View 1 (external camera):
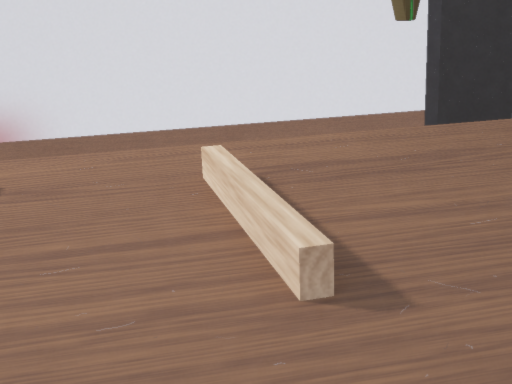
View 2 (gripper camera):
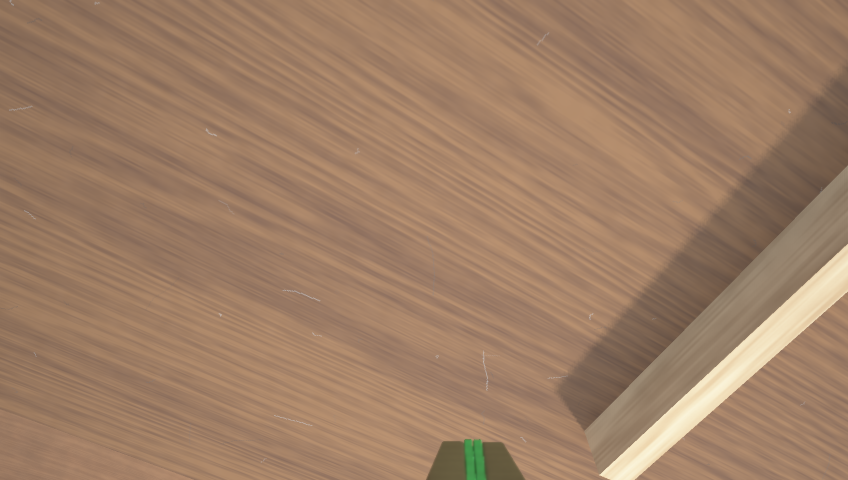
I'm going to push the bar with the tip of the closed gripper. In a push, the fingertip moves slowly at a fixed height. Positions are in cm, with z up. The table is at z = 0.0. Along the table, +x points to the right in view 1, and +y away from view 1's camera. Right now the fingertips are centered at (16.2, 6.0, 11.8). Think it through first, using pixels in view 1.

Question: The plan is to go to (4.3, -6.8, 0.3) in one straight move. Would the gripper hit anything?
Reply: Path of the gripper's tip: (405, 20) to (243, 239)
Height above the table: 11.8 cm to 0.3 cm
After 16.8 cm, a finger hits the bar at (271, 189).
Answer: Yes
